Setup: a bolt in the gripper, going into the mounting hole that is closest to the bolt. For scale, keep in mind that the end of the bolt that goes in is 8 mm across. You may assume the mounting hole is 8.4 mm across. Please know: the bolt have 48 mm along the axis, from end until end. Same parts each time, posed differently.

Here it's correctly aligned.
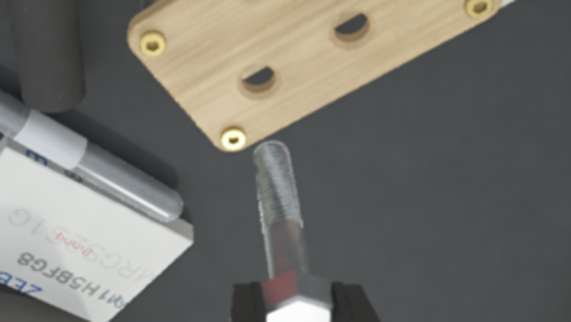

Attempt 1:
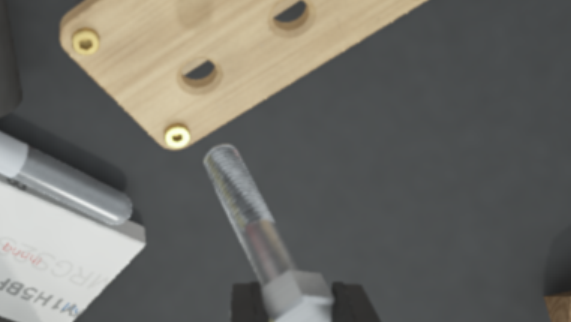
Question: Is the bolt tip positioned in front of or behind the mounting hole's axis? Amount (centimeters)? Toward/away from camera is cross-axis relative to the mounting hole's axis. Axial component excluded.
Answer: 0.58 cm behind
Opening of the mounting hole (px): (199, 76)
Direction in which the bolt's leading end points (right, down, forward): [-0.27, -0.66, 0.70]

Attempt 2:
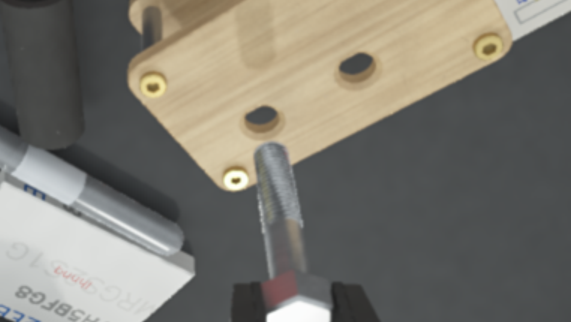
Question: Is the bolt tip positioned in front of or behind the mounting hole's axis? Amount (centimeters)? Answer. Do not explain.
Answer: 0.37 cm in front
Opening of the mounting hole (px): (262, 122)
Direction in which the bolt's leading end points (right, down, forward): [-0.01, -0.69, 0.73]
